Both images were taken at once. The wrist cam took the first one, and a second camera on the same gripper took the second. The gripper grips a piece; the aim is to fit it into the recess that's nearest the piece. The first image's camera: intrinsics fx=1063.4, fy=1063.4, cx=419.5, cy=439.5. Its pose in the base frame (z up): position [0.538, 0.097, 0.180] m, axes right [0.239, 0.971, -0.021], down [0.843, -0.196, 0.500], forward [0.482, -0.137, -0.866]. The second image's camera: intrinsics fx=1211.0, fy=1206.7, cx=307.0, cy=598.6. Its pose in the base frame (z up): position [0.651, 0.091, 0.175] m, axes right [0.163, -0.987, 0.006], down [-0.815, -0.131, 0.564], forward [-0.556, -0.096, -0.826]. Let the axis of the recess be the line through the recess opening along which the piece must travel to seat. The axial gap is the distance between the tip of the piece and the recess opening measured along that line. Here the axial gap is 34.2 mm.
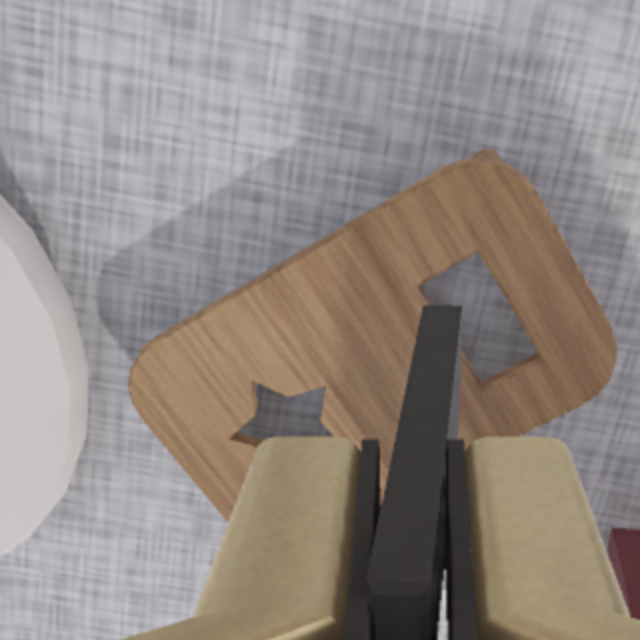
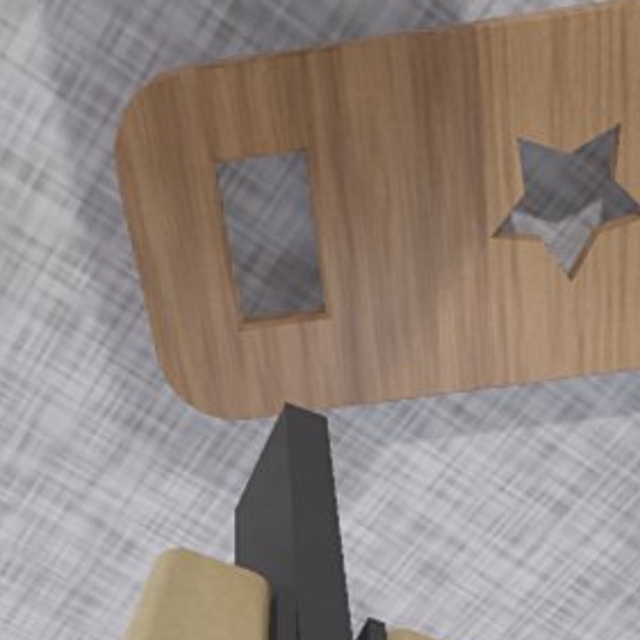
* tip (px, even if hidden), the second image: (279, 461)
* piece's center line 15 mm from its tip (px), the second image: (283, 542)
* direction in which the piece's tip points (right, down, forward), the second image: [-0.04, -0.61, 0.79]
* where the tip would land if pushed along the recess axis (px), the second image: (283, 336)
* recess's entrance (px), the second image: (272, 242)
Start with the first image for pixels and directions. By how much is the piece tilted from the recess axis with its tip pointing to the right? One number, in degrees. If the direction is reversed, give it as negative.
3
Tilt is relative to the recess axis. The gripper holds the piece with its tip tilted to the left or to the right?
The tip is tilted to the right.
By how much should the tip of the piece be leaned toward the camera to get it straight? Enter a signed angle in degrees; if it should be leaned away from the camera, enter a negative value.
2°
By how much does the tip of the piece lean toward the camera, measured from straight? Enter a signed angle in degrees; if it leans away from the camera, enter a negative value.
-2°
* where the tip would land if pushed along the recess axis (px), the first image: (442, 258)
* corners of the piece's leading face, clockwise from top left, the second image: (288, 406), (317, 416), (270, 512), (243, 503)
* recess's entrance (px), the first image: (480, 324)
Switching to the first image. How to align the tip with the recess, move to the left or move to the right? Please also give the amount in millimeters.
5.3 mm right
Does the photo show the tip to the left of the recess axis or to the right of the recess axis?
left
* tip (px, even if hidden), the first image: (442, 357)
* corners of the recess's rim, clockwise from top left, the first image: (416, 288), (478, 253), (541, 359), (481, 390)
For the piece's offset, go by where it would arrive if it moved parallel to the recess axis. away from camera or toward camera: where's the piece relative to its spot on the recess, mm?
toward camera, 10.9 mm
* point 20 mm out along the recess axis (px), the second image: (268, 301)
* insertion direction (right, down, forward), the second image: [-0.01, -0.56, 0.83]
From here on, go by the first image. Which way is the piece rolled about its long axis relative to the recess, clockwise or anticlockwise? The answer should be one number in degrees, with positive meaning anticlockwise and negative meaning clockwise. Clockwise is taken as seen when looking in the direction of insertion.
-31
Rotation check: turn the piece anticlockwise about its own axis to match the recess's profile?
yes
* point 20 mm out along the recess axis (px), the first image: (484, 382)
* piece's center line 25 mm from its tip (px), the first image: (427, 456)
